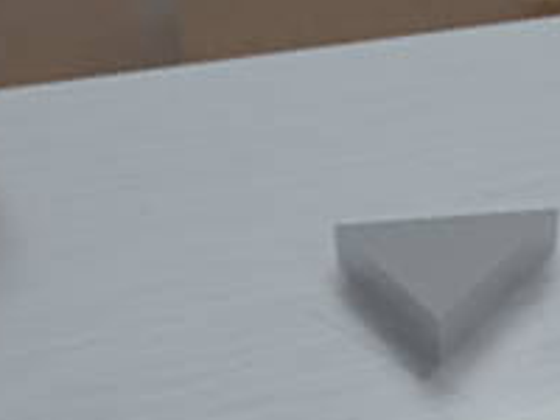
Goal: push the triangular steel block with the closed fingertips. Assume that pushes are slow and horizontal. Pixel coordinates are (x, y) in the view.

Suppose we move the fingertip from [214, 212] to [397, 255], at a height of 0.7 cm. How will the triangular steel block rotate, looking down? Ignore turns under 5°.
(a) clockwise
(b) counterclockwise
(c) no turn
c
